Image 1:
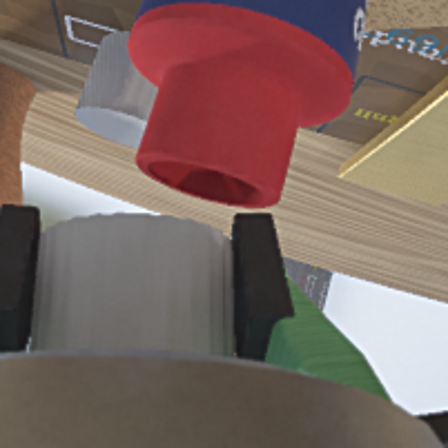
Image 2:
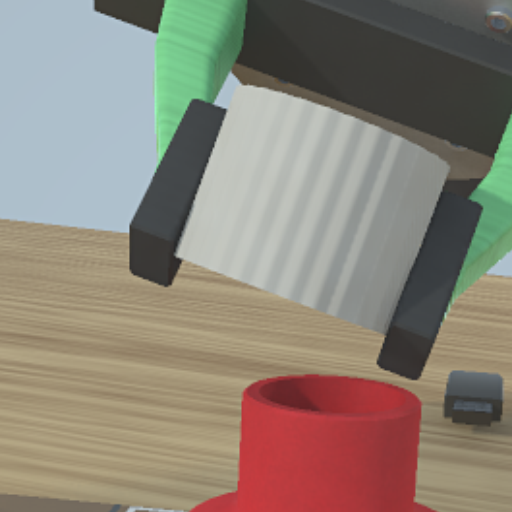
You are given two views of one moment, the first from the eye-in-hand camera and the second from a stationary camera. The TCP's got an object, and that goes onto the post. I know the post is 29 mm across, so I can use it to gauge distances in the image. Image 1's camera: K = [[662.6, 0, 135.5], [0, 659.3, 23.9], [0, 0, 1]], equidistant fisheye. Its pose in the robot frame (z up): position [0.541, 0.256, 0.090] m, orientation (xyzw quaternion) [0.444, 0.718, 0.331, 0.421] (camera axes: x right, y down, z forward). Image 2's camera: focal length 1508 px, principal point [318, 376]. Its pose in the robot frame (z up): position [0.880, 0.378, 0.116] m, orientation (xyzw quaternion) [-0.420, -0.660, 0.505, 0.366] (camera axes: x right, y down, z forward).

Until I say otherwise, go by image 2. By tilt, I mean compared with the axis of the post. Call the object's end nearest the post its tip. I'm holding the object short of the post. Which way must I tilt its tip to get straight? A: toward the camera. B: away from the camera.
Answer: B
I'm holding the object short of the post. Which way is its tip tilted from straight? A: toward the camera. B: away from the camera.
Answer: A
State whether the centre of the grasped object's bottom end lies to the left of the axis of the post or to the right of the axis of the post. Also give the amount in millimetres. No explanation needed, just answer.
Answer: Left, 9.1 mm
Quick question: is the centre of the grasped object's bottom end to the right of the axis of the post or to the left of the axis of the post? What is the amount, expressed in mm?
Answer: Left, 9.1 mm
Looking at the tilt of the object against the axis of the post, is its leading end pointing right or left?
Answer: Left
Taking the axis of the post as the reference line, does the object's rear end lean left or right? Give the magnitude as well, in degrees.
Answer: Right, 17°
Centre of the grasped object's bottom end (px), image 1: [135, 247]
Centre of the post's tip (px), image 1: [205, 184]
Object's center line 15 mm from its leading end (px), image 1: [132, 324]
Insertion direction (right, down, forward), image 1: [0.31, -0.85, 0.43]
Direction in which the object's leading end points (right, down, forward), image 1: [0.03, -0.79, 0.62]
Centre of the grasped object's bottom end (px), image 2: [280, 295]
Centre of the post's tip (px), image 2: [332, 394]
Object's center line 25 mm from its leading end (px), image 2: [336, 146]
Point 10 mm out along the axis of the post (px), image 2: [336, 333]
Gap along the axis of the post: 15.5 mm
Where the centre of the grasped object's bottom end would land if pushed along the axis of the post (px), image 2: [275, 391]
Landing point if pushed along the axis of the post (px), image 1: [160, 172]
